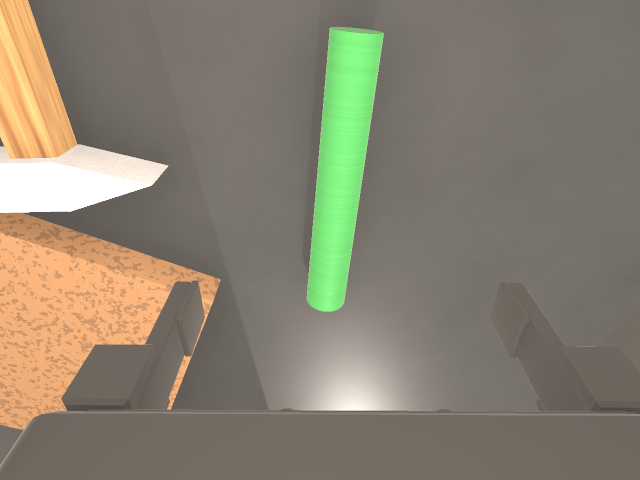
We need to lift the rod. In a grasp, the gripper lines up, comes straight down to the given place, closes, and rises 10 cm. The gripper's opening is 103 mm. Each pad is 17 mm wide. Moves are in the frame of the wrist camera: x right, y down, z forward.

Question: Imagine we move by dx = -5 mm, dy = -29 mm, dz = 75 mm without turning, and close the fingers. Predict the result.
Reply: It's held firmly, and lifts cleanly.
